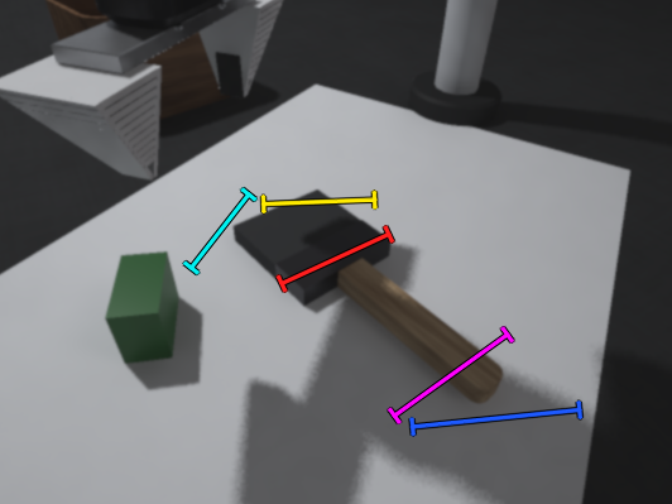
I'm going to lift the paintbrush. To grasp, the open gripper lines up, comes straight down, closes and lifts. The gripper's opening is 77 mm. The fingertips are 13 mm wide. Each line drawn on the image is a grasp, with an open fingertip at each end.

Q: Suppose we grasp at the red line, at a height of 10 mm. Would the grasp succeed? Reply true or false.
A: true
